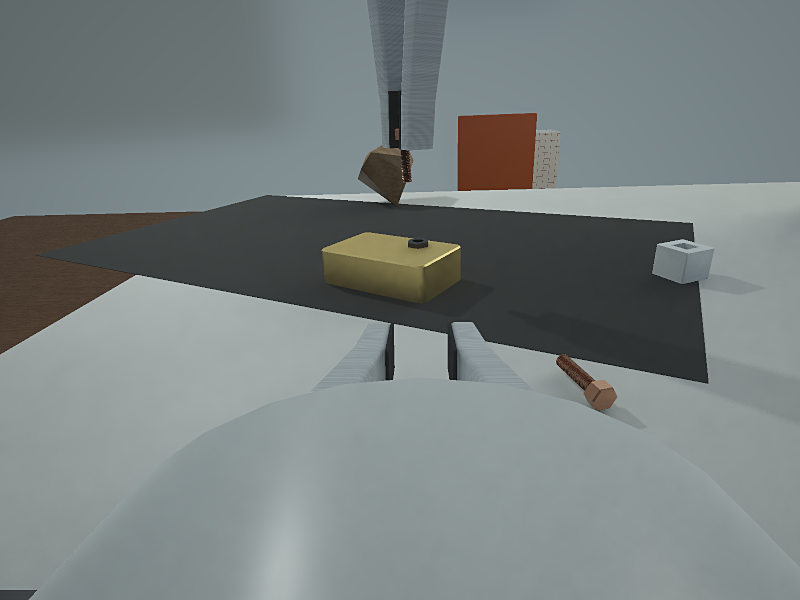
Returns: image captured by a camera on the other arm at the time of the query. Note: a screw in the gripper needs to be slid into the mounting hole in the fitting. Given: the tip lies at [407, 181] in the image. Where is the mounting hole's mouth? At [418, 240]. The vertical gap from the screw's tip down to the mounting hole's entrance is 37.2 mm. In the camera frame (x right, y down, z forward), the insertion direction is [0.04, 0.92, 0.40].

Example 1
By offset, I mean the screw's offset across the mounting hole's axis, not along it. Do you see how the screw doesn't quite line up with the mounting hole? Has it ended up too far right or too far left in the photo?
It's ended up too far left.
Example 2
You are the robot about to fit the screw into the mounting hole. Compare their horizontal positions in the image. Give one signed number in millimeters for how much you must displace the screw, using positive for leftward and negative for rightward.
-6 mm
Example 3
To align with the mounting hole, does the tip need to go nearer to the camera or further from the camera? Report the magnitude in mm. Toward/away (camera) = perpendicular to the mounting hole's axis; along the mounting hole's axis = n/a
Can't tell exactly from this view: somewhere between 7 mm nearer and 3 mm further. I'd look again from closer, or from another side.
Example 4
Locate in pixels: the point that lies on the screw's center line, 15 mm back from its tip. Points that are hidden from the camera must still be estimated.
[405, 156]
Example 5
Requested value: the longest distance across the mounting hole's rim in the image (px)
11 px
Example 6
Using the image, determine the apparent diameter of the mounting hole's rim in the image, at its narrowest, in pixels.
3 px
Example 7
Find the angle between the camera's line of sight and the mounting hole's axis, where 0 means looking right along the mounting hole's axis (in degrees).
74.4°
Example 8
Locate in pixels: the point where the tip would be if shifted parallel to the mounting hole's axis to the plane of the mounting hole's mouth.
[409, 241]
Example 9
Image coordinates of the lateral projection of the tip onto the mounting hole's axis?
[416, 181]
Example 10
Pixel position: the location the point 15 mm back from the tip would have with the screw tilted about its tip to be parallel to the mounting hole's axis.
[406, 155]
